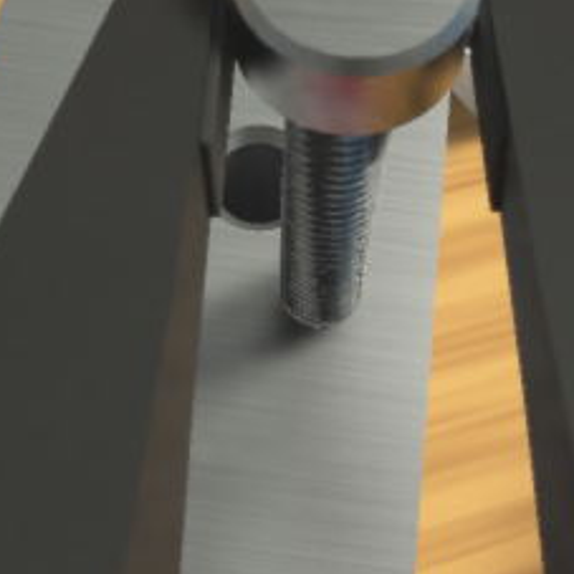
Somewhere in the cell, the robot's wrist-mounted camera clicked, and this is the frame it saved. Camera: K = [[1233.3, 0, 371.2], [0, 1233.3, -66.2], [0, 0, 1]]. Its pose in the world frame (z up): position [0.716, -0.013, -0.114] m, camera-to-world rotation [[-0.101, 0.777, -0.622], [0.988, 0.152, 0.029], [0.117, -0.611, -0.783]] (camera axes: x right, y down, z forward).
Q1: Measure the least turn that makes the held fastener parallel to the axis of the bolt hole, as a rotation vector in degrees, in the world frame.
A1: [-2, -2, 0]
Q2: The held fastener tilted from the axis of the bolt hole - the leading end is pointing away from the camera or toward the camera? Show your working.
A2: If it were straight, the held fastener would be seen about 22° from end-on
It's seen about 20° from end-on
Its back end leans 22 - 20 = 2° toward the camera, so its leading end points away from the camera
Answer: away
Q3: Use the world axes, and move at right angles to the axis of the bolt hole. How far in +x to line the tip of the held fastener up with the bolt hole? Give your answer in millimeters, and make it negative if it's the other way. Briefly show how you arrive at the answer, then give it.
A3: Move right ≈ -9.4 mm, along [0.00, 1.00, 0.00]
Move away from the camera ≈ 13.9 mm, along [-1.00, 0.00, 0.00]
x: -9.4 × 0.0 + 13.9 × -1.0 = -13.9 mm
Answer: -13.9
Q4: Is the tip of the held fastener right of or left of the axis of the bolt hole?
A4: right
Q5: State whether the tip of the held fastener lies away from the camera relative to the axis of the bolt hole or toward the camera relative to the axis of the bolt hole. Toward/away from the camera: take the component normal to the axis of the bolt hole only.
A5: toward
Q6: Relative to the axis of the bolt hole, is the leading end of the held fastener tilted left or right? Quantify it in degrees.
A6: right, 2°
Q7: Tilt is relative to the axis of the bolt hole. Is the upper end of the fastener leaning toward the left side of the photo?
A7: Yes
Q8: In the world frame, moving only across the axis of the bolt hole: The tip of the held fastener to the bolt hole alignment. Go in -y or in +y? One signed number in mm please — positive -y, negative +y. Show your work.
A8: Move right ≈ -9.4 mm, along [0.00, 1.00, 0.00]
Move away from the camera ≈ 13.9 mm, along [-1.00, 0.00, 0.00]
y: -9.4 × 1.0 + 13.9 × 0.0 = -9.4 mm
Answer: +9.4
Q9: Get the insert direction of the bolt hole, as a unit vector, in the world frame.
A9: [0.00, 0.00, -1.00]
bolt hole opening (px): [259, 176]
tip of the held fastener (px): [320, 288]
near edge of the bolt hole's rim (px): [252, 217]
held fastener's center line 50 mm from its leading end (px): [343, 79]
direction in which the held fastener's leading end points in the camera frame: [-0.07, 0.59, 0.80]
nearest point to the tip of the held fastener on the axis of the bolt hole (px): [259, 171]
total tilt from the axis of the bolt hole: 3°
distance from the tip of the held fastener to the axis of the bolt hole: 16.8 mm
